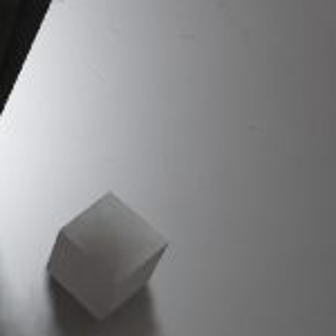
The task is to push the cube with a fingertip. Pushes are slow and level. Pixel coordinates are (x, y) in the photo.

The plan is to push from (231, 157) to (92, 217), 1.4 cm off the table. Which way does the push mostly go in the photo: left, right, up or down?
left

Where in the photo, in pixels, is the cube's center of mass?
(105, 255)

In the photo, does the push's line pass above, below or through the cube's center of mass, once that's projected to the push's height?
Above it

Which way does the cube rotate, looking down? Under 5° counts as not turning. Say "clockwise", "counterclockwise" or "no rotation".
counterclockwise
